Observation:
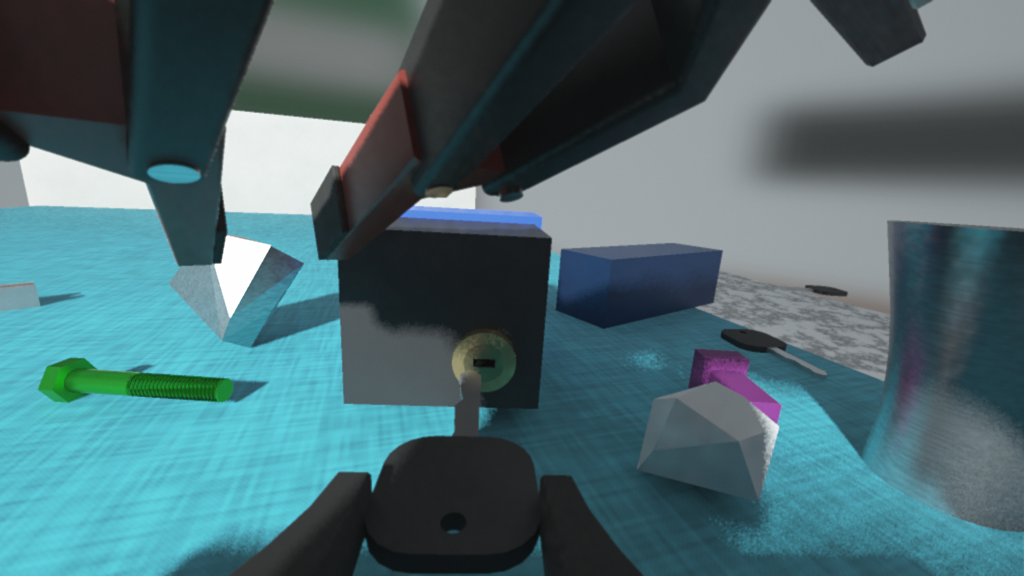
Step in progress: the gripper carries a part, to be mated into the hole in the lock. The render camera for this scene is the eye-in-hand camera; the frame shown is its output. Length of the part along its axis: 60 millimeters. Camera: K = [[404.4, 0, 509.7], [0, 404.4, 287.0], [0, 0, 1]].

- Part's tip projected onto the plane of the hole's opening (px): (471, 363)
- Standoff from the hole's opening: 7.1 mm

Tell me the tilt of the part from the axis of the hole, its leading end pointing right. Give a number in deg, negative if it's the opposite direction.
0
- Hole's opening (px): (484, 363)
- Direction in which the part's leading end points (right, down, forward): [-0.05, -0.24, 0.97]
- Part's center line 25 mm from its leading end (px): (464, 424)

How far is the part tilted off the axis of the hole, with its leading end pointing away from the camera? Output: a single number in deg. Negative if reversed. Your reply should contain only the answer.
0

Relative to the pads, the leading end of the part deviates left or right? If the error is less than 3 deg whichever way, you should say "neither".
neither
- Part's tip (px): (469, 374)
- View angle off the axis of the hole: 24 deg
